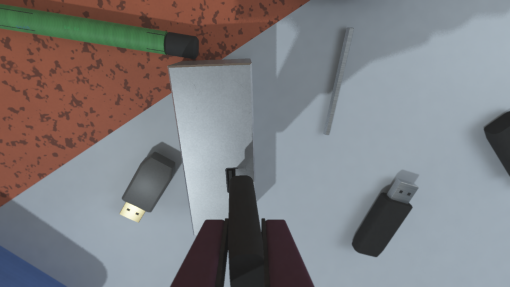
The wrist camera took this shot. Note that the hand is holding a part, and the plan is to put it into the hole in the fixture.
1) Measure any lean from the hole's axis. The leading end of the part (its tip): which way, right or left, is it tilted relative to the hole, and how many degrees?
Left, 2°
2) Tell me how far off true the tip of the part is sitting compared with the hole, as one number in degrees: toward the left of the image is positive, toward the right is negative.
2°
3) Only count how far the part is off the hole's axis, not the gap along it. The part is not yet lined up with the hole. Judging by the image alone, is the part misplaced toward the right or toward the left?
Toward the right
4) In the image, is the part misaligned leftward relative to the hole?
No
